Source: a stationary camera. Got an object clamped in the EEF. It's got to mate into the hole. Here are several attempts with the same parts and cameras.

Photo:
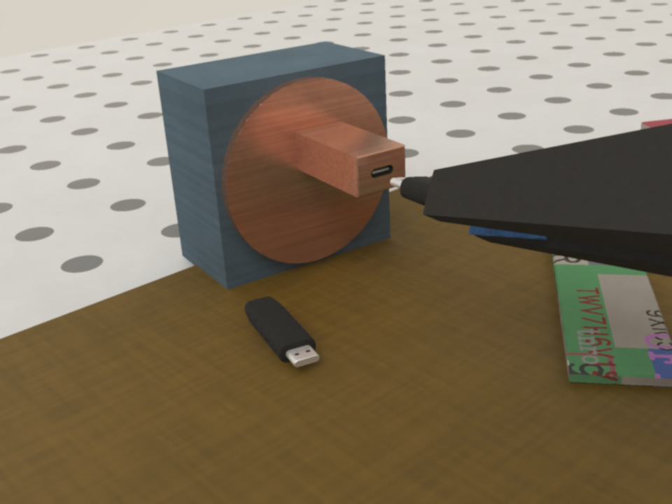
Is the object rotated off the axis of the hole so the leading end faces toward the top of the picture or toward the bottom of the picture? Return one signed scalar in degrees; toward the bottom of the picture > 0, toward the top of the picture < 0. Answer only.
+2
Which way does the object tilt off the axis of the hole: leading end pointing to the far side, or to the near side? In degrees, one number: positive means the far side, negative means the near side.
-1
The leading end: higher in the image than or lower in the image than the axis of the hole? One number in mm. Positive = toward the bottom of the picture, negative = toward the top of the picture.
+0.7
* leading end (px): (400, 181)
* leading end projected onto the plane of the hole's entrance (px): (378, 172)

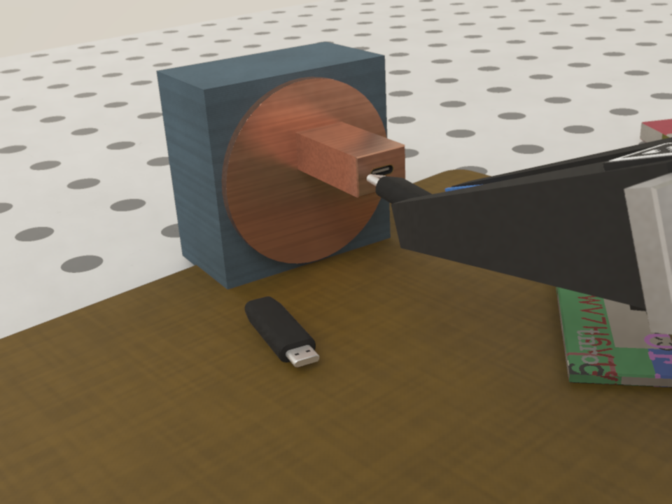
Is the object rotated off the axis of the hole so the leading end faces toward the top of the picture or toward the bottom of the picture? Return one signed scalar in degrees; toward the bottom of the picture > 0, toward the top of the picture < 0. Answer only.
-5
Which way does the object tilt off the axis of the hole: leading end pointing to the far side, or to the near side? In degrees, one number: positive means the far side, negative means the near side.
-4
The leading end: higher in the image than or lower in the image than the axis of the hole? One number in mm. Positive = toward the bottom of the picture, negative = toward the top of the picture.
+2.8
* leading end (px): (376, 178)
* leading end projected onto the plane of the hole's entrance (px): (368, 174)

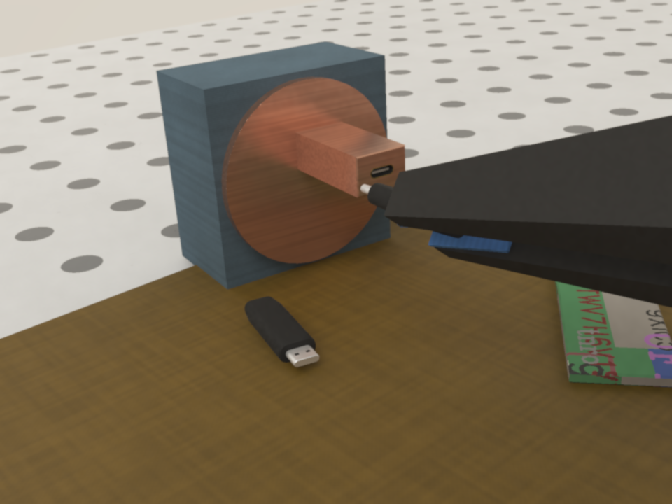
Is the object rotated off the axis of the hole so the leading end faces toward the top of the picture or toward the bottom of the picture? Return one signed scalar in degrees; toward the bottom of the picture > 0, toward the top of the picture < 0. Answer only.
0
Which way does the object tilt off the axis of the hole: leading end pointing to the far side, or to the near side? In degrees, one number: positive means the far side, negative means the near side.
+4
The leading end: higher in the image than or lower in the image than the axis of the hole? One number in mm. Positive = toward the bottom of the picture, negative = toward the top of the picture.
+6.8
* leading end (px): (371, 190)
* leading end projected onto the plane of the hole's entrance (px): (349, 180)

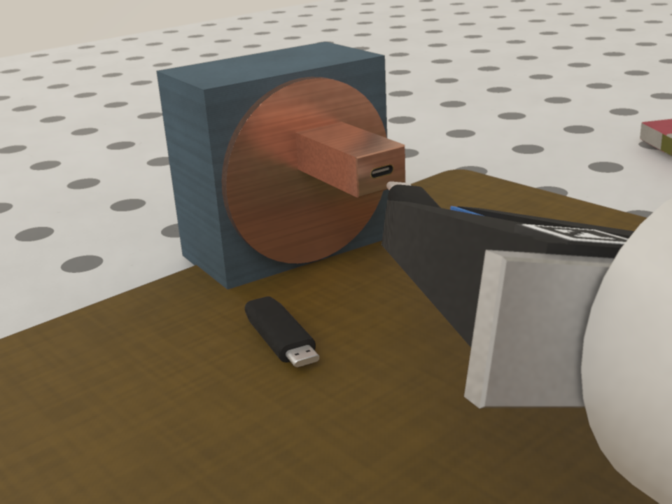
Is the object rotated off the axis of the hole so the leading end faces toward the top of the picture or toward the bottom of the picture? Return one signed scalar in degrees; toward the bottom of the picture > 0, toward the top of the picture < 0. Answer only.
-13
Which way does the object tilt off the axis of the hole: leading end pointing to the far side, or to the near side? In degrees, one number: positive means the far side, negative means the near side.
+13
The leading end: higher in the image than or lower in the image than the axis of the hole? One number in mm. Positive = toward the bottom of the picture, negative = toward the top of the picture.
+2.2
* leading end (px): (398, 185)
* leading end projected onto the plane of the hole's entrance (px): (384, 179)

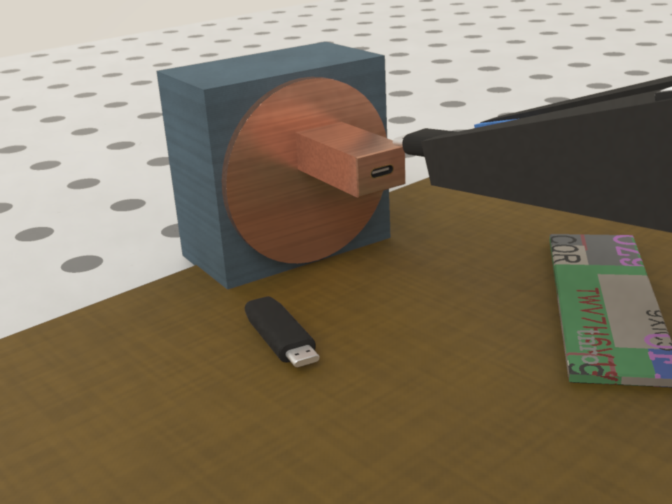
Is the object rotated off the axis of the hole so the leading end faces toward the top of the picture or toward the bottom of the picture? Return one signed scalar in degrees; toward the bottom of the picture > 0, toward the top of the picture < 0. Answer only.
+7
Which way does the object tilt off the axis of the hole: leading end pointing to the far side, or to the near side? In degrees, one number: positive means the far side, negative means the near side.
+2
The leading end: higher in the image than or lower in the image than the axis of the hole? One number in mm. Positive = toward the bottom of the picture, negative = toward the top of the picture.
-11.8
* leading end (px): (402, 139)
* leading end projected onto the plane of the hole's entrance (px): (396, 137)

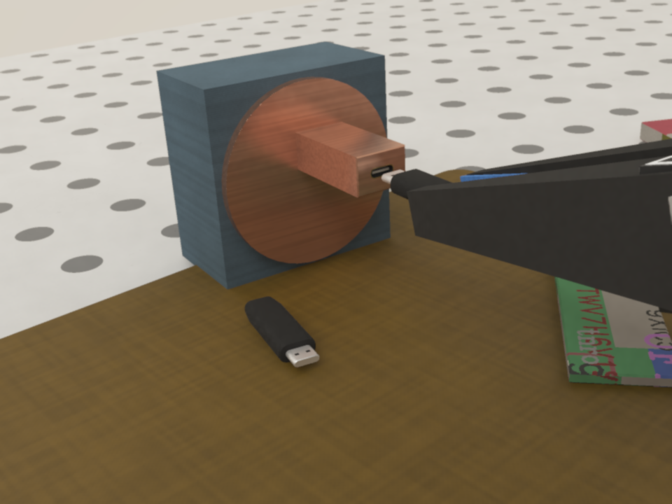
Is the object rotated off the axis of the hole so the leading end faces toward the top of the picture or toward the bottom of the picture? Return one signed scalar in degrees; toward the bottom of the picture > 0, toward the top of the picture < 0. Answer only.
0
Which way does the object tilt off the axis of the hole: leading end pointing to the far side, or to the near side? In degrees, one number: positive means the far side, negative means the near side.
0
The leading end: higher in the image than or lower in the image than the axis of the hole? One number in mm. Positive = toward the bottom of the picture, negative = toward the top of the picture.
0.0
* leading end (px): (391, 175)
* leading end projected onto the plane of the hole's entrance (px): (382, 171)

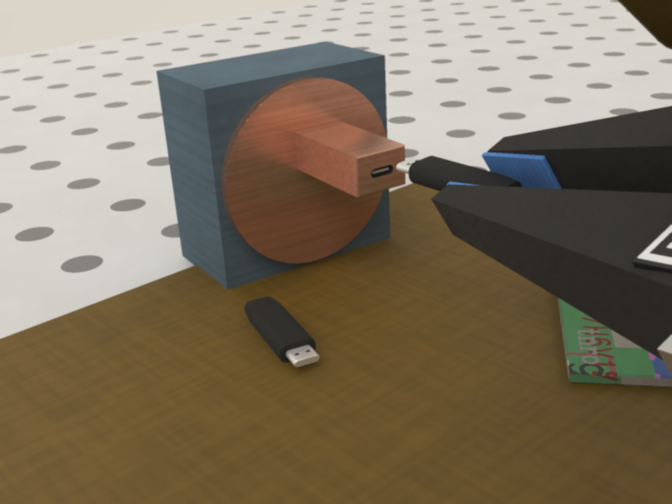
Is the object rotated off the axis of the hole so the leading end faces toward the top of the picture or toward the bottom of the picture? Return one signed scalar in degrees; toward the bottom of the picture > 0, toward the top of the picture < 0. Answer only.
+4
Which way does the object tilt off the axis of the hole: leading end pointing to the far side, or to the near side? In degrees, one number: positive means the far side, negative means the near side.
-7
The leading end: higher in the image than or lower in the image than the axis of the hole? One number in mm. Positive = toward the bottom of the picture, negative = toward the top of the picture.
-4.8
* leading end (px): (405, 164)
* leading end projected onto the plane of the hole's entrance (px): (382, 155)

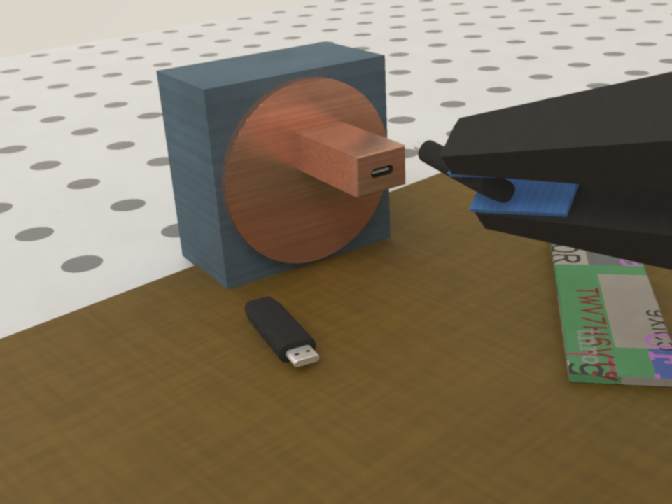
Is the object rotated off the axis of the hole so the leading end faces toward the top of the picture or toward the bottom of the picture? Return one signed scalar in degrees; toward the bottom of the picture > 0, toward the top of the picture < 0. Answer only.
-4
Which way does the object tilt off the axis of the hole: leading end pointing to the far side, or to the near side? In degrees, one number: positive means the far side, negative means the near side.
+11
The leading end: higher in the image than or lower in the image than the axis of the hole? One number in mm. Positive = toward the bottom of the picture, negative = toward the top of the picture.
-10.9
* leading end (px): (424, 149)
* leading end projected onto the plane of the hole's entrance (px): (376, 132)
